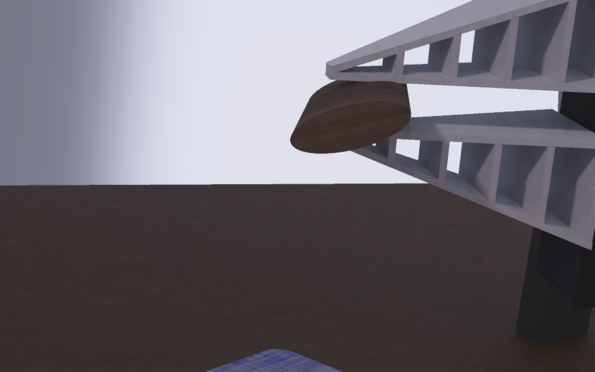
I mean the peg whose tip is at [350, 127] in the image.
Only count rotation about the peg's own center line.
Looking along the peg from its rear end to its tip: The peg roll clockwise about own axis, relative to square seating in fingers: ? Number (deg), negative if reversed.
+18
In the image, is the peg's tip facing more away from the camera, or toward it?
toward
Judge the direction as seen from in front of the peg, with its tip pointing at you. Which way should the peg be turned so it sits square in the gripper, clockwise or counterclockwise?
clockwise
